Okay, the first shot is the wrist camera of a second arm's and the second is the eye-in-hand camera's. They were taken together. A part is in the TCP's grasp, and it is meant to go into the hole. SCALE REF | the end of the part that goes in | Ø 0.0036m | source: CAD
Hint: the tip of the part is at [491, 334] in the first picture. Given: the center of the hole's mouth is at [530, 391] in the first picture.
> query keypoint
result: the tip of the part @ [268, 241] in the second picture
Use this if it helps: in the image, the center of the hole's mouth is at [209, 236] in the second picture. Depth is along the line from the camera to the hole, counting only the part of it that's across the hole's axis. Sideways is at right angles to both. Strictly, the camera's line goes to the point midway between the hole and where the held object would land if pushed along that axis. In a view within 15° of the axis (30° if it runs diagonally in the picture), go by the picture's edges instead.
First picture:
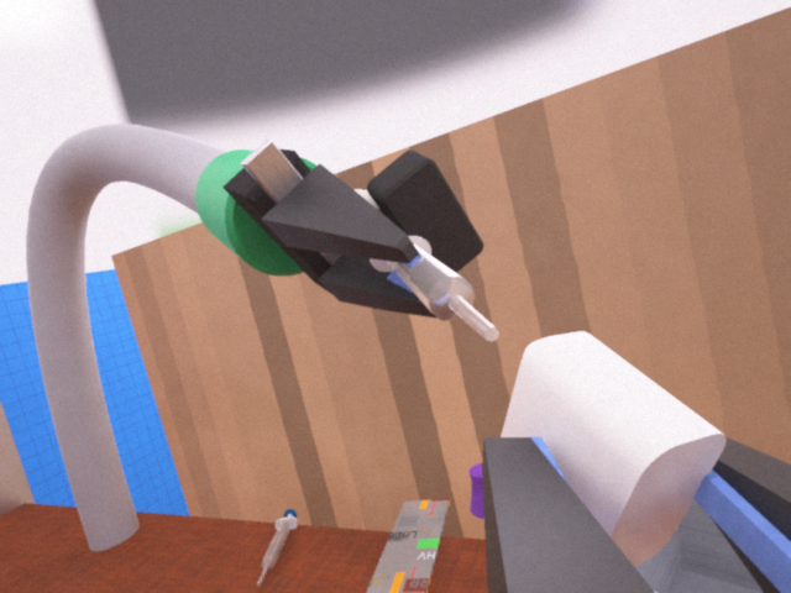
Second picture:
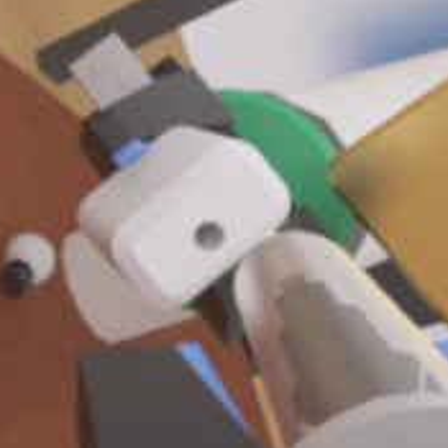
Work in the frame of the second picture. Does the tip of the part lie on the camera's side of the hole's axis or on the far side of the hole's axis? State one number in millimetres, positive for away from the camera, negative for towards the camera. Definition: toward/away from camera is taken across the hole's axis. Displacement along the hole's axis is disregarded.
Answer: 1.3
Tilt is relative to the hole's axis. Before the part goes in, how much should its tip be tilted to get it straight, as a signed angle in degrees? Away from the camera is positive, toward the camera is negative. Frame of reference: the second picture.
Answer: -14°
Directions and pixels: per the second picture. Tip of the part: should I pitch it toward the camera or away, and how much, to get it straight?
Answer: Toward, 14°
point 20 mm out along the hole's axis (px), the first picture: [471, 329]
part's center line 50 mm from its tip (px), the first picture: [423, 274]
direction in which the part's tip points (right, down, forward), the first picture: [0.20, 0.27, -0.94]
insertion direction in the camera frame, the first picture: [0.36, 0.46, -0.81]
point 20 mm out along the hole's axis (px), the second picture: [271, 271]
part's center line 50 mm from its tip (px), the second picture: [353, 384]
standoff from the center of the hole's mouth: 13.1 mm
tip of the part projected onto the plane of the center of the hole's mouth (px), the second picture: [228, 221]
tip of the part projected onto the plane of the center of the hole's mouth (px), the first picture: [534, 376]
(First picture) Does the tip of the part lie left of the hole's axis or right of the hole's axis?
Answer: right
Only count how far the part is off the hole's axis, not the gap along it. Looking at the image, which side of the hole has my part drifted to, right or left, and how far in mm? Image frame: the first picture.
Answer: Right, 2.2 mm
